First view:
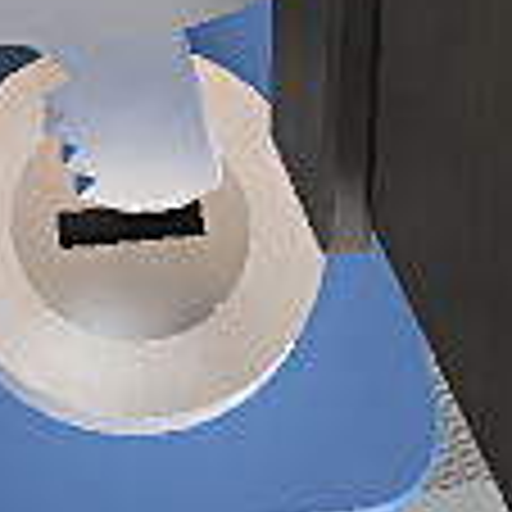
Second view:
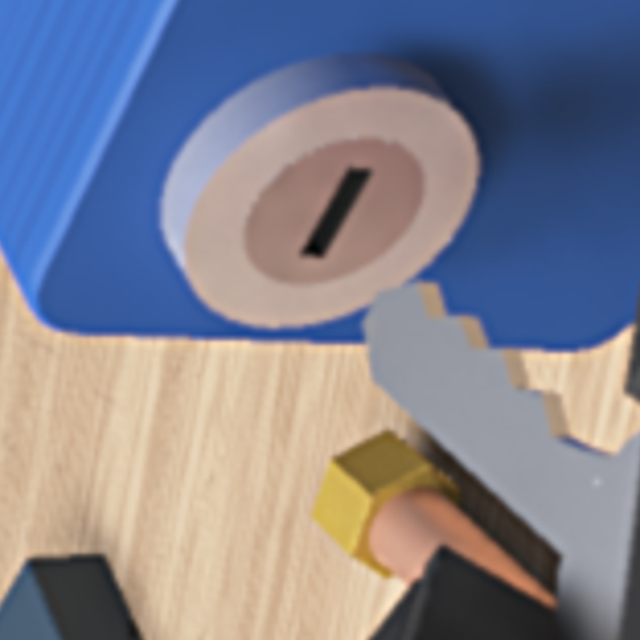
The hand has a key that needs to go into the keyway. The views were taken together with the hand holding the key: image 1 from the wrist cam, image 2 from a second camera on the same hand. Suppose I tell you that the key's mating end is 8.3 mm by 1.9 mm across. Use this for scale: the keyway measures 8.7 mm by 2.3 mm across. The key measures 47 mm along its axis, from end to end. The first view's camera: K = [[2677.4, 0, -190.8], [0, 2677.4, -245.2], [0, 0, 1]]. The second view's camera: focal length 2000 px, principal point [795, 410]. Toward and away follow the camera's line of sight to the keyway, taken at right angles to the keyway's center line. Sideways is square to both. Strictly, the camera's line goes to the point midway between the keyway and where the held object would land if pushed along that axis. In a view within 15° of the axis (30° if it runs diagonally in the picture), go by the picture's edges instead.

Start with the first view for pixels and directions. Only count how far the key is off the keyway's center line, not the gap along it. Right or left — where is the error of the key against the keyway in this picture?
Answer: Right

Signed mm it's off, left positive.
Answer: -0.7 mm

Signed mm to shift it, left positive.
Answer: 0.7 mm

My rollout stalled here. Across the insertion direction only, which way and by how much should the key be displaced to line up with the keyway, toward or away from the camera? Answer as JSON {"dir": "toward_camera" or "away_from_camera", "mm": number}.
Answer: {"dir": "away_from_camera", "mm": 1.4}

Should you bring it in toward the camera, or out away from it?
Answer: Out away from it

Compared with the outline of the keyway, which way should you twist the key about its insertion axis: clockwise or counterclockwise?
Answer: Twist it counterclockwise.

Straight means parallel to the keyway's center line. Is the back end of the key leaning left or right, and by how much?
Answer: Left, 13°

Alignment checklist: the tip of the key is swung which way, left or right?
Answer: right

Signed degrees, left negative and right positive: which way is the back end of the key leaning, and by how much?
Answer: -13°
